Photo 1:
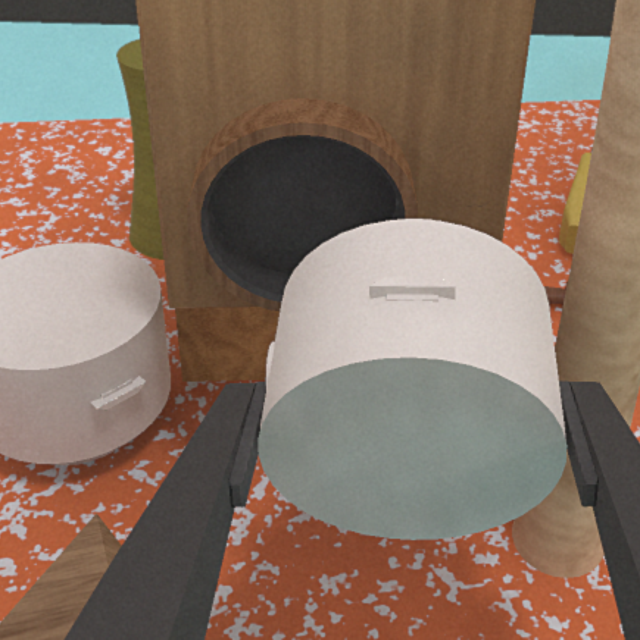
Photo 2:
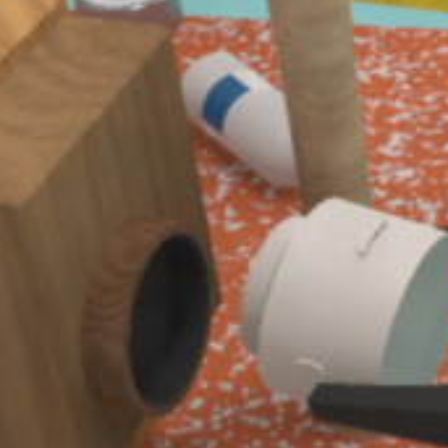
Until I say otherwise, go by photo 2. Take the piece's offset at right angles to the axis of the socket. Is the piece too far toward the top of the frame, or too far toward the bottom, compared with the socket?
Too far toward the top
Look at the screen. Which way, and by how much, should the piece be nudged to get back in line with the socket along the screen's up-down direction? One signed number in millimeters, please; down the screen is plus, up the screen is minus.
+9.7 mm
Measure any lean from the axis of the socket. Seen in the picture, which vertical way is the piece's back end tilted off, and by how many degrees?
Down, 10°
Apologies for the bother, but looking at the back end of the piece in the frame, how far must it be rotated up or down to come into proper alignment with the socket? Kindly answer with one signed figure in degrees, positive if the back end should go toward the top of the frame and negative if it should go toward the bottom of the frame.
+10°
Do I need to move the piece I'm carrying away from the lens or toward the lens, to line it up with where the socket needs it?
I need to move it toward the lens.
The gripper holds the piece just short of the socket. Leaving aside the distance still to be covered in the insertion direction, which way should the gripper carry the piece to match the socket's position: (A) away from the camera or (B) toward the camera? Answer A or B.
B
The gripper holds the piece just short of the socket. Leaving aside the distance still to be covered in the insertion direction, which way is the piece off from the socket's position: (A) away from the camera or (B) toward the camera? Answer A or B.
A
